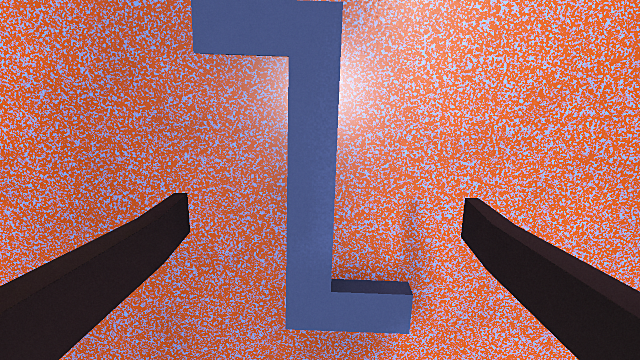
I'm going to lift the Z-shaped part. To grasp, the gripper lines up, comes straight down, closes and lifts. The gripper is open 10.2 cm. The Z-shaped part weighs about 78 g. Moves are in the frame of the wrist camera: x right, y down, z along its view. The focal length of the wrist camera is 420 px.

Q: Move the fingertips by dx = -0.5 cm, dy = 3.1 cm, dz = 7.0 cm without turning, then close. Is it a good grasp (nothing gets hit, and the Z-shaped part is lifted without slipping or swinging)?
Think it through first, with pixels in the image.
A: Open fingertips: (219, 260) and (408, 263)
Their height above the table: 0.7 cm
Way in: clear.
The fingers overlap it by 0.7 cm from their tips.
Width at the pads: 2.3 cm
Once gripped, the pads press on it head-on.
Weight: about 78 g
Center of mass: (311, 179), 4.6 cm horizontally from the middle of where it's gripped
The pads can hold that.
Answer: Yes
